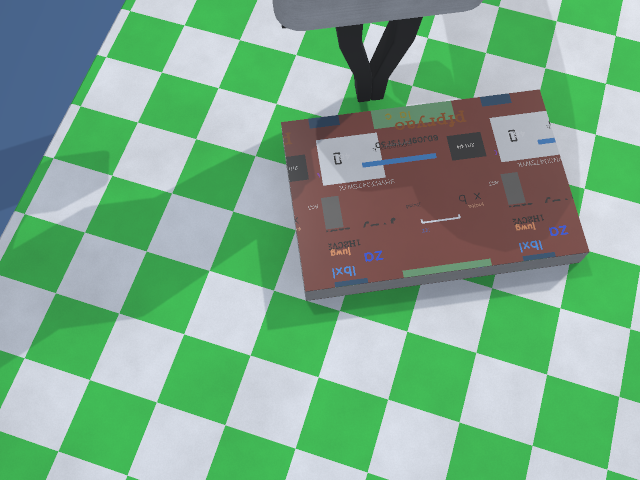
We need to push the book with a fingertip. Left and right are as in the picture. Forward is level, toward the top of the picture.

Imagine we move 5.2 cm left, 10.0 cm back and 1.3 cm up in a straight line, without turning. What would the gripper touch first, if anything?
The book
